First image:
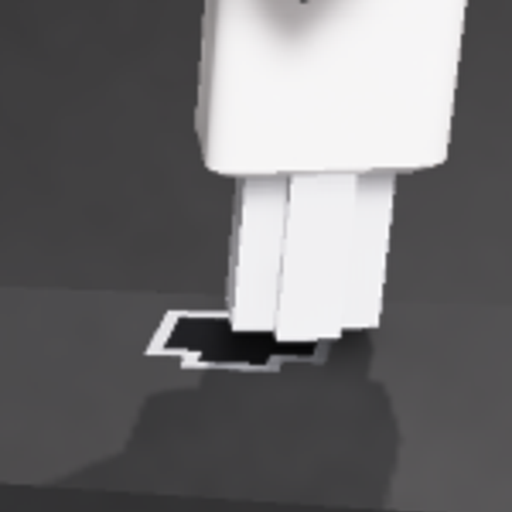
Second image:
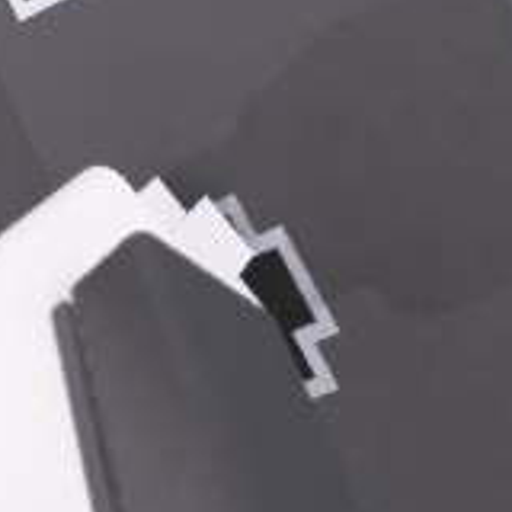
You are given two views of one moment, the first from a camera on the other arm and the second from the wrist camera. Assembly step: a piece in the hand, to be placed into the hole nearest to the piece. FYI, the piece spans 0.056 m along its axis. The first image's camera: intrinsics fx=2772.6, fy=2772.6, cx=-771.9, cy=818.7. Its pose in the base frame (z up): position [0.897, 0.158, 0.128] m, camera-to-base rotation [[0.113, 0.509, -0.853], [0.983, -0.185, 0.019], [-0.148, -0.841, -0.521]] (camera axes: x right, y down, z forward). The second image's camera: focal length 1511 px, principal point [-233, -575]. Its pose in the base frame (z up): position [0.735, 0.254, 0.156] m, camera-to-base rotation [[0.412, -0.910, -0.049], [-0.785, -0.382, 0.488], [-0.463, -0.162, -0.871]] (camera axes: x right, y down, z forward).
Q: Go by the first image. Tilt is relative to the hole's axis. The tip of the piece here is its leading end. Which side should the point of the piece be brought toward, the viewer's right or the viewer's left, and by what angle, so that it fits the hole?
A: The viewer's right, 2°
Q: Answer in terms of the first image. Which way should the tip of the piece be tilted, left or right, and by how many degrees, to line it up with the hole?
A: Right, 2 degrees
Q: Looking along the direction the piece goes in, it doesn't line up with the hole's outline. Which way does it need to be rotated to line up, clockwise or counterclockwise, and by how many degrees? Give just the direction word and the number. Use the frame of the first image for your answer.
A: clockwise 15
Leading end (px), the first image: [300, 315]
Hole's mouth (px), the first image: [243, 336]
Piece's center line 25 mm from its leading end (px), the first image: [328, 27]
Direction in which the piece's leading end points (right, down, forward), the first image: [0.12, 0.83, 0.54]
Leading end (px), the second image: [181, 268]
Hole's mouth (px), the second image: [231, 311]
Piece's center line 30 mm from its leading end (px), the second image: [64, 405]
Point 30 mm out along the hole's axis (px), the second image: [135, 482]
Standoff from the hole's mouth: 2 mm
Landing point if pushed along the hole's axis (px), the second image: [185, 262]
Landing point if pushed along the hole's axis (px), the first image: [299, 331]
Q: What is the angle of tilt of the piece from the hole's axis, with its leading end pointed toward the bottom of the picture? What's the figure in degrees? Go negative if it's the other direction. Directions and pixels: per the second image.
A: 2
